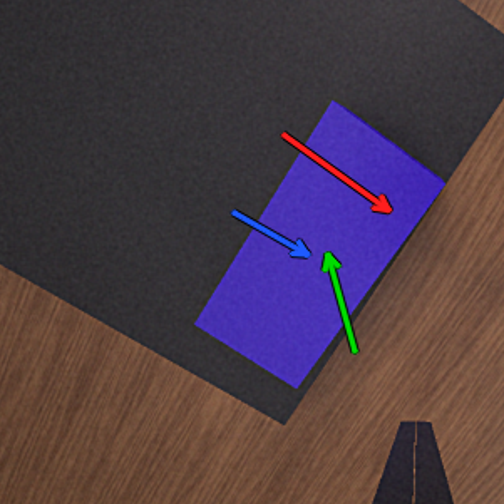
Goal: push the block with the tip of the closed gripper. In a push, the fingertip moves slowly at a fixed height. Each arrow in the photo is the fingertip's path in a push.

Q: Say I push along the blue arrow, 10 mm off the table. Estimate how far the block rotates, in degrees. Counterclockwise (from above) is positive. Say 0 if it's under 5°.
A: 16
